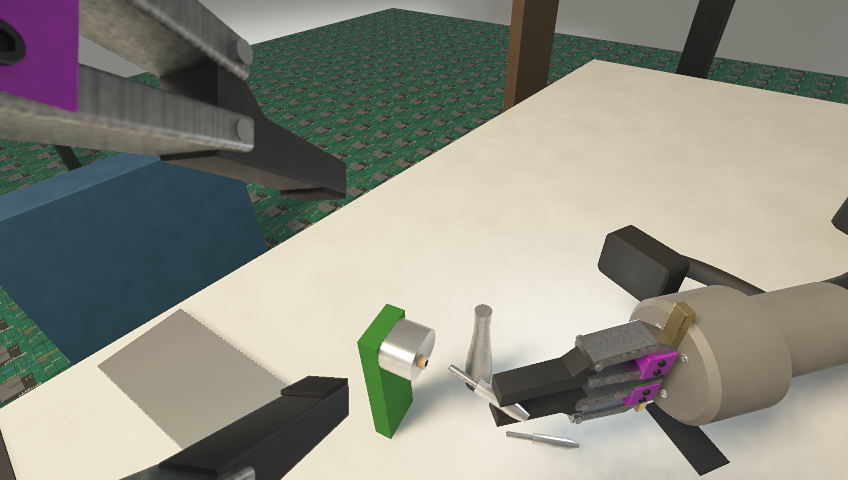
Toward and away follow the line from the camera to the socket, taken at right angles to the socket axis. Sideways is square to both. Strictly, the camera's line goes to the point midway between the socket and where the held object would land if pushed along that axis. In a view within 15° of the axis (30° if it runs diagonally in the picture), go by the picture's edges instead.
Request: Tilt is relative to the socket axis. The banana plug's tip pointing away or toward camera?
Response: toward
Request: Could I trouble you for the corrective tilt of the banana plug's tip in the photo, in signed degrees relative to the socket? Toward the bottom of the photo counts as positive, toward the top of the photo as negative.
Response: +11°
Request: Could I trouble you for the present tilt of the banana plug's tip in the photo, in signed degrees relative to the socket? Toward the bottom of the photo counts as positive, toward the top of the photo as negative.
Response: -11°
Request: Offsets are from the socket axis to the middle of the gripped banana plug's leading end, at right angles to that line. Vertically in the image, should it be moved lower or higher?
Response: Lower
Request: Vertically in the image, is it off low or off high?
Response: High
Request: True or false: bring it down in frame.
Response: True
